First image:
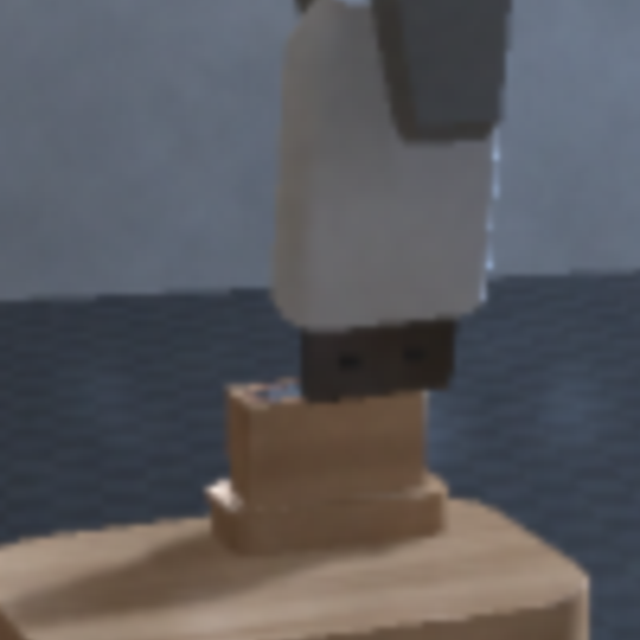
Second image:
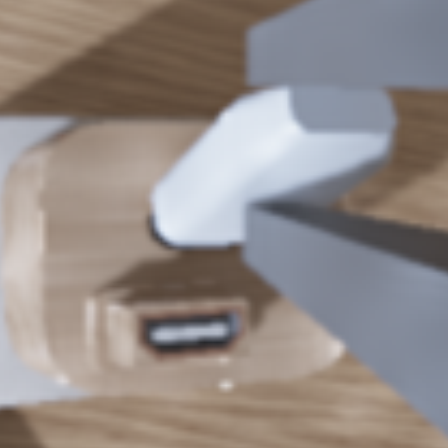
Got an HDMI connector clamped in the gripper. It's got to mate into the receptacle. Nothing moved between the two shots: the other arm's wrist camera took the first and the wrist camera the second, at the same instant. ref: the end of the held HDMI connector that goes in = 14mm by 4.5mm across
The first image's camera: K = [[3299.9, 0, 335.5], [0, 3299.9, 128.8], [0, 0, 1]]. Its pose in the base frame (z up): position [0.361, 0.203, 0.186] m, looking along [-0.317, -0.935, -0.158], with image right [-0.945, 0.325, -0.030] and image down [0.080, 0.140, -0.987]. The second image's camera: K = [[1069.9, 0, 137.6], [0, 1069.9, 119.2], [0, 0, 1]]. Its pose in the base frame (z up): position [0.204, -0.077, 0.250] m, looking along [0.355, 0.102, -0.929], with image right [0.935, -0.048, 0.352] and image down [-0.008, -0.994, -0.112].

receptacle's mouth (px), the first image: (324, 387)
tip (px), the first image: (372, 385)
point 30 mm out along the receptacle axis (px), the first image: (315, 79)
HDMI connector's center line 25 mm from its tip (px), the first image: (389, 144)
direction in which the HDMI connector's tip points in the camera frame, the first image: [-0.06, 0.89, 0.45]
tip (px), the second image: (195, 233)
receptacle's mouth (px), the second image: (192, 333)
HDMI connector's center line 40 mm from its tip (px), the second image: (339, 111)
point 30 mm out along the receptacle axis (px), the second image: (297, 352)
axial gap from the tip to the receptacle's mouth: 3 mm
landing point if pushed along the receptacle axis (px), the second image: (186, 233)
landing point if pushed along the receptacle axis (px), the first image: (373, 419)
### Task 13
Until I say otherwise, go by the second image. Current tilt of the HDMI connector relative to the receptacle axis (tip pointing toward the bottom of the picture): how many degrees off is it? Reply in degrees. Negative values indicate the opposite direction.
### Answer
18
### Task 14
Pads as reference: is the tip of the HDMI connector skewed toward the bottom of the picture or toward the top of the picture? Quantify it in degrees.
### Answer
down, 27°
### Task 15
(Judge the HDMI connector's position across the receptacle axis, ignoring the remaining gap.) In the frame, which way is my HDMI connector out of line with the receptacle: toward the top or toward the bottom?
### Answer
top
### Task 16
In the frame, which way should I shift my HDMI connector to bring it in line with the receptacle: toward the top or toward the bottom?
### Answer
bottom
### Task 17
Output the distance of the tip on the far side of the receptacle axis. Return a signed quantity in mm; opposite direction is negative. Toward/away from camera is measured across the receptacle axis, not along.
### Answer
-2
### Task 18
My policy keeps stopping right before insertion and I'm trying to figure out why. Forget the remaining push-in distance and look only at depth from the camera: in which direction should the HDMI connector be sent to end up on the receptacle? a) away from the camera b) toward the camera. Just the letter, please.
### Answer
a
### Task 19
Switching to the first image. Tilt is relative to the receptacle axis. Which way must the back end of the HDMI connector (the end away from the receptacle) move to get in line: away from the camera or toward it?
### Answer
Away from the camera
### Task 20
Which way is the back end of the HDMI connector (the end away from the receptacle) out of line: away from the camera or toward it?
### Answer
Toward it
